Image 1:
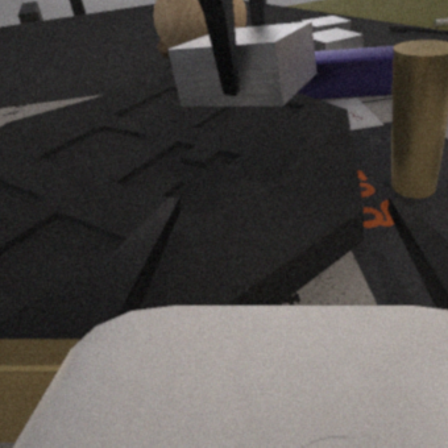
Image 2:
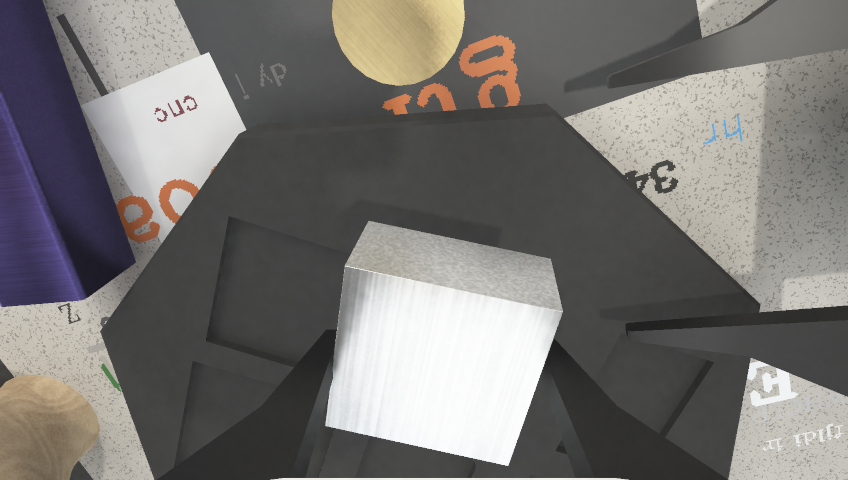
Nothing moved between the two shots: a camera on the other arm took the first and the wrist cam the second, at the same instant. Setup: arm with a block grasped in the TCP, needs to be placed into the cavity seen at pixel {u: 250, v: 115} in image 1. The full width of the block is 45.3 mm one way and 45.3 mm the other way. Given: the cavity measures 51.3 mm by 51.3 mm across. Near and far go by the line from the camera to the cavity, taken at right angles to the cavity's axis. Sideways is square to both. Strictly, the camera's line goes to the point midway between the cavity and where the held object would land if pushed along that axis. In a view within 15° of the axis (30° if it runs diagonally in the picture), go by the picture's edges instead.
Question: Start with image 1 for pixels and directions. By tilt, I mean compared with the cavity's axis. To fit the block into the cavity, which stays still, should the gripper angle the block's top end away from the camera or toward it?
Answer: Angle the top end 4 degrees toward the camera.
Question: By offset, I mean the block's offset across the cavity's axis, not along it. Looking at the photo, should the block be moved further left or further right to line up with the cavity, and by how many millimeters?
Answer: Further left, 2.9 mm
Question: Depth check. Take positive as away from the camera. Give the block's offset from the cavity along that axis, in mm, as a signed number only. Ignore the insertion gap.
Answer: -57.7
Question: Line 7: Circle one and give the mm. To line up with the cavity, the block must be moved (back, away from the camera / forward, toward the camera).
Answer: Back, away from the camera, 57.7 mm
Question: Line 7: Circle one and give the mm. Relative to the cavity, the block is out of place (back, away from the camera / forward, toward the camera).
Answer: Forward, toward the camera, 57.7 mm
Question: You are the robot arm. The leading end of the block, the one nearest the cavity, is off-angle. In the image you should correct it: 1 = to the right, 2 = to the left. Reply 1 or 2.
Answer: 2
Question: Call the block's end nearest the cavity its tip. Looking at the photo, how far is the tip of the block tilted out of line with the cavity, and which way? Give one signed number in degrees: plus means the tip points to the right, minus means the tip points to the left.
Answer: 2°
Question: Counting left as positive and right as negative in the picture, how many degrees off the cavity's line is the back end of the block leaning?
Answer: 2°
